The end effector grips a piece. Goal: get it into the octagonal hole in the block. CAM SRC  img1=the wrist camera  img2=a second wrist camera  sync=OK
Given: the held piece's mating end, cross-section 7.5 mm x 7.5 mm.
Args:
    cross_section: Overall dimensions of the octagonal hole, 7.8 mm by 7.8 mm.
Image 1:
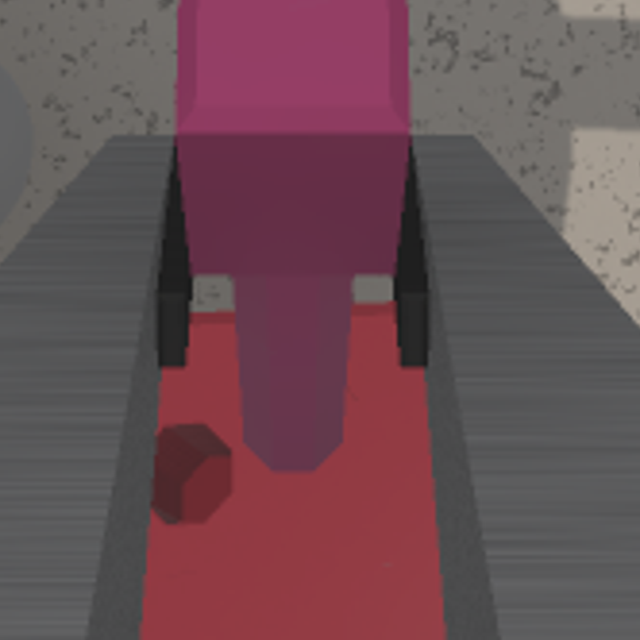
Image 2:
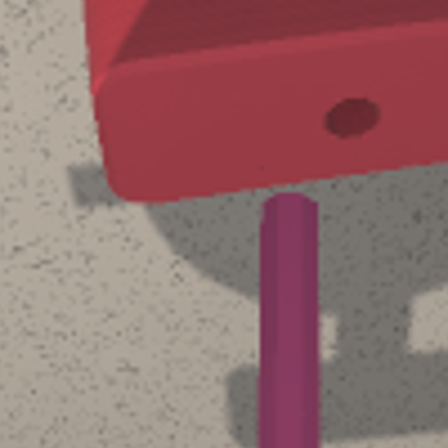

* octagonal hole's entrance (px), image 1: [184, 473]
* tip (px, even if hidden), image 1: [293, 423]
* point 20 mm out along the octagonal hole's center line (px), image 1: [127, 433]
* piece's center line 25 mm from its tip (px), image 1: [293, 329]
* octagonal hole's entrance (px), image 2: [352, 119]
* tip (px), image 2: [289, 206]
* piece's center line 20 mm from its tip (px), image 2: [289, 336]
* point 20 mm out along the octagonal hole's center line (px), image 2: [383, 226]
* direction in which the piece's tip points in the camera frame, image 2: [0.00, -0.86, 0.52]
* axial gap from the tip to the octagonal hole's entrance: 13.3 mm
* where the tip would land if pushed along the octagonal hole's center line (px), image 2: [273, 136]
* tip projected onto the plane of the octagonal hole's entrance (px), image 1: [321, 450]
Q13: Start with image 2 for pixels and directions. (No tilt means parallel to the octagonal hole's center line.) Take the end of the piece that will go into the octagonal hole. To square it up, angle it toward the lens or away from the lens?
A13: Away from the lens
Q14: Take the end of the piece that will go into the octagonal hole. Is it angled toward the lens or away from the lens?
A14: Toward the lens
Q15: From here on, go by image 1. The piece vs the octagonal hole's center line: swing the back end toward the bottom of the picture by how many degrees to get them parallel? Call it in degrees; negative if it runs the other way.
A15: 5
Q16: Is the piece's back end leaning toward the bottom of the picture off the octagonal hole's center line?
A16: no
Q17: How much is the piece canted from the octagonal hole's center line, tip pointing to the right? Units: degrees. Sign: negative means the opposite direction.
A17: -10
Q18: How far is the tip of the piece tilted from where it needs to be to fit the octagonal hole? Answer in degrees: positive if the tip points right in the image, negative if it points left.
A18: -10°
